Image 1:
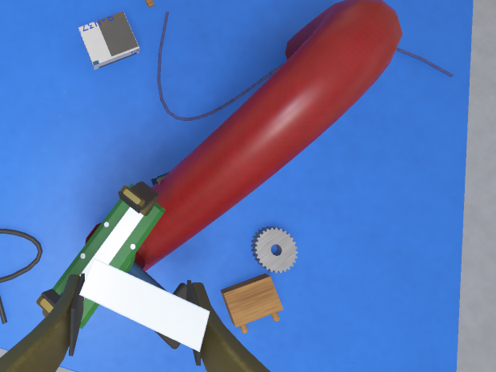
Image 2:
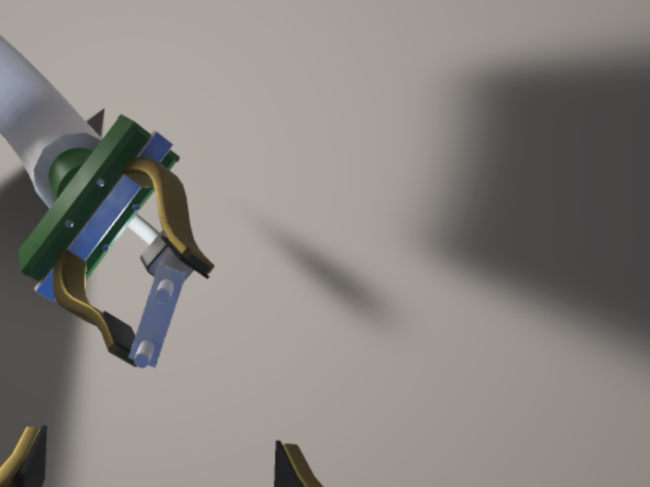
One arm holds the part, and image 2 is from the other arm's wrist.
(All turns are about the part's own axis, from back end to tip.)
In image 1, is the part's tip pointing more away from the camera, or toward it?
away
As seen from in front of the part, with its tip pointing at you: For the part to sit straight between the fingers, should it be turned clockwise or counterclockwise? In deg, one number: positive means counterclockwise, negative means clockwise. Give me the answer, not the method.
-19
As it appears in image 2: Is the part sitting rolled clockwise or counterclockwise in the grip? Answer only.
counterclockwise
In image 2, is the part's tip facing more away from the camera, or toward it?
toward
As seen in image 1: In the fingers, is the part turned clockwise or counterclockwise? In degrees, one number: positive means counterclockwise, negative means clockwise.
-19
